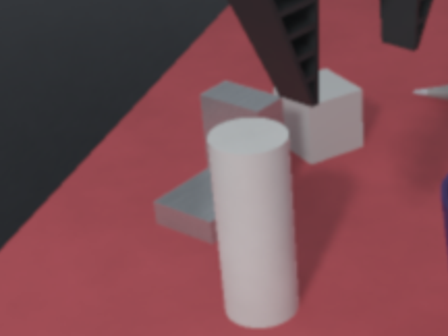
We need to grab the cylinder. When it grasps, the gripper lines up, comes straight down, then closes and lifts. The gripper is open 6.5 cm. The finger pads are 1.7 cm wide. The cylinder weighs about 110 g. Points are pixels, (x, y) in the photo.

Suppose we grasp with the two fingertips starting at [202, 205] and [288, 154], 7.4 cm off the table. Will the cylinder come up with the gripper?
Yes
